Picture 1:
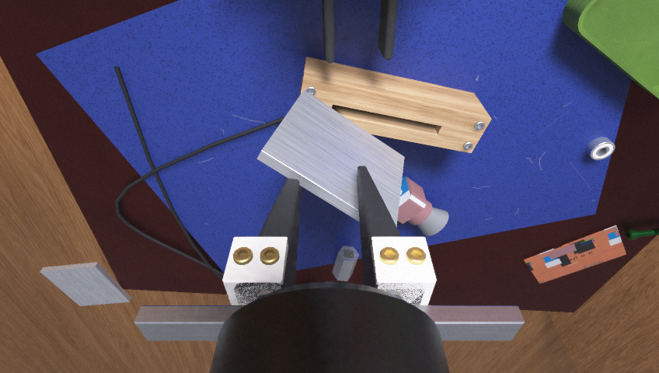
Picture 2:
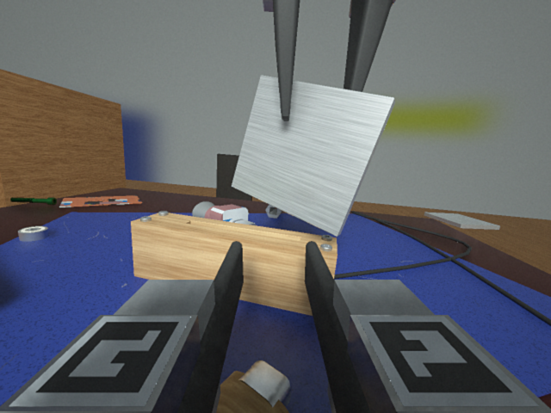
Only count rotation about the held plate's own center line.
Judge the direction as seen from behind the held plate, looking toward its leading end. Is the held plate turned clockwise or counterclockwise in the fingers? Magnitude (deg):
clockwise, 31 deg
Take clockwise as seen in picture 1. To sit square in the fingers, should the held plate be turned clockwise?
no
